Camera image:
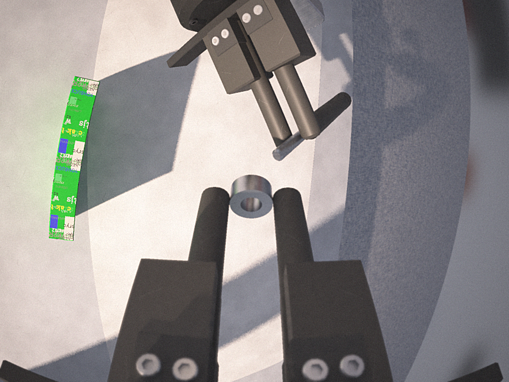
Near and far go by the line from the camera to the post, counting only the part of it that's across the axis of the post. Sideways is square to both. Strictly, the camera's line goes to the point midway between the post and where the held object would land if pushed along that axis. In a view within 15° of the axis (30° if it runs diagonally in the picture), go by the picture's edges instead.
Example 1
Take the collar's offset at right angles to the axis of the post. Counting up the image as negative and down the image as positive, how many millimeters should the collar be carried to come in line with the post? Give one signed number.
-4 mm
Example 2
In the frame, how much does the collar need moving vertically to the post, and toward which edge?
4 mm, toward the top edge
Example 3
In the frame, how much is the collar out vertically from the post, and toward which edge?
4 mm, toward the bottom edge
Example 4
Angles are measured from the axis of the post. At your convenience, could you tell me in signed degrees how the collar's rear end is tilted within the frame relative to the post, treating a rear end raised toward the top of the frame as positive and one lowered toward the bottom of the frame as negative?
-31°
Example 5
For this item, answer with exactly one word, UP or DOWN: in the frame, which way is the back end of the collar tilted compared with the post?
DOWN
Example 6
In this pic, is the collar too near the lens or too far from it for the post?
Too near
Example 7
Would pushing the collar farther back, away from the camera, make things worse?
No
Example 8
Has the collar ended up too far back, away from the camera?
No
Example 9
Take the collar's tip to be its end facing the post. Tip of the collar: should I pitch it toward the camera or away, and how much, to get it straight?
Toward, 13°
